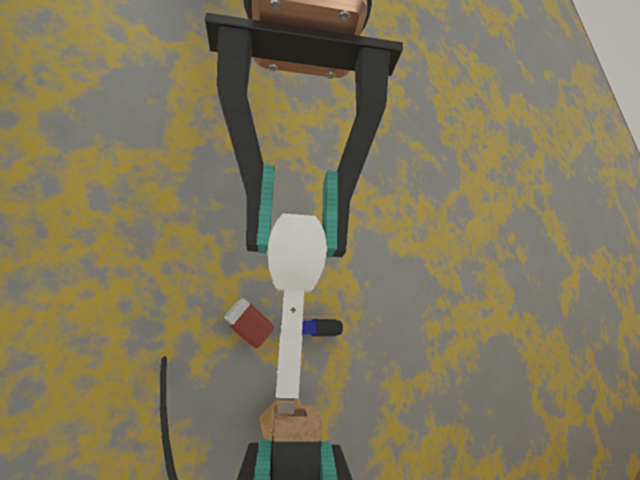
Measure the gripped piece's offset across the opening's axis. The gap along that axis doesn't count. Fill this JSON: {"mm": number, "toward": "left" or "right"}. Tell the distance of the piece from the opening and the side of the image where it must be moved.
{"mm": 4, "toward": "right"}

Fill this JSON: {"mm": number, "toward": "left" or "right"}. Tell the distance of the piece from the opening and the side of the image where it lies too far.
{"mm": 4, "toward": "left"}
